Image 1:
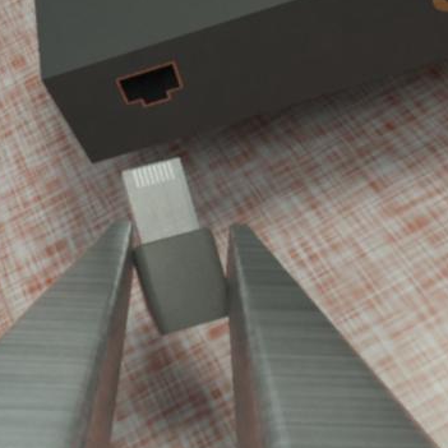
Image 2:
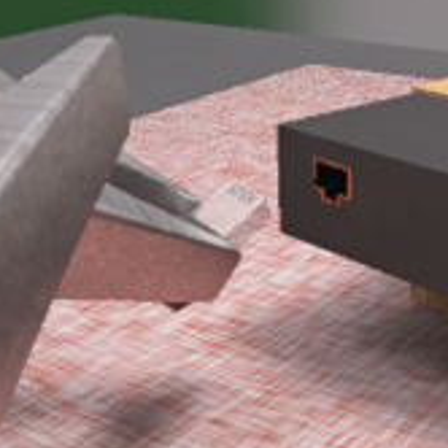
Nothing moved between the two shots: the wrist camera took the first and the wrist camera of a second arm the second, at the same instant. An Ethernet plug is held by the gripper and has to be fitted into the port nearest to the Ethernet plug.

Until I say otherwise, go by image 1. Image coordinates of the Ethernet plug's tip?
(149, 168)
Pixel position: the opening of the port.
(149, 83)
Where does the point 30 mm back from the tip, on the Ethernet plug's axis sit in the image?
(190, 312)
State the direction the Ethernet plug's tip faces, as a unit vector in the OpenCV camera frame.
[-0.28, -0.96, 0.08]
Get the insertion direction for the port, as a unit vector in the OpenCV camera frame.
[-0.18, -0.85, 0.50]
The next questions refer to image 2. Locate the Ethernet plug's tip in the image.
(252, 197)
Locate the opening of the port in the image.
(331, 178)
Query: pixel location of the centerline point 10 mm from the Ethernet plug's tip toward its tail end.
(222, 224)
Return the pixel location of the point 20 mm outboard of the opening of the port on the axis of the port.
(267, 196)
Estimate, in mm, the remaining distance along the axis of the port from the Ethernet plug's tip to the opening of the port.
21.8 mm
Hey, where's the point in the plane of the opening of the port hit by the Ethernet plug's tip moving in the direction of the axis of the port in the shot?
(321, 178)
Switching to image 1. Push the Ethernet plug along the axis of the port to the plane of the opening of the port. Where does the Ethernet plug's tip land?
(134, 90)
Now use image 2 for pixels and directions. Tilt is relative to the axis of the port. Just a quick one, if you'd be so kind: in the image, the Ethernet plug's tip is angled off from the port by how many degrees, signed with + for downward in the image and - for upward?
-24°
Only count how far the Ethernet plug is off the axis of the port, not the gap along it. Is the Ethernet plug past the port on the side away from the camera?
Yes
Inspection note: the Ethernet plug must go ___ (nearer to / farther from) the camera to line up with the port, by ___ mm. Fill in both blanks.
Nearer to, 3.7 mm
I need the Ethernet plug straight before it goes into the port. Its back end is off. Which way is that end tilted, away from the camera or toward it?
Away from the camera.
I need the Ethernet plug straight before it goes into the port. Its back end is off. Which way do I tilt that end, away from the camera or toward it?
Toward the camera.
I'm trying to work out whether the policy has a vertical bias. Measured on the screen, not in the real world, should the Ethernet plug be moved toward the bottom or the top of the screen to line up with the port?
Bottom
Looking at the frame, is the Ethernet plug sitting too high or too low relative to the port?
Too high
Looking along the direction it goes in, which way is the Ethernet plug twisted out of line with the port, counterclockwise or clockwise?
It's twisted 15° clockwise out of line.
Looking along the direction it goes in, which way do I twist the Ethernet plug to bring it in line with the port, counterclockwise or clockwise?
Twist it 15° counterclockwise.
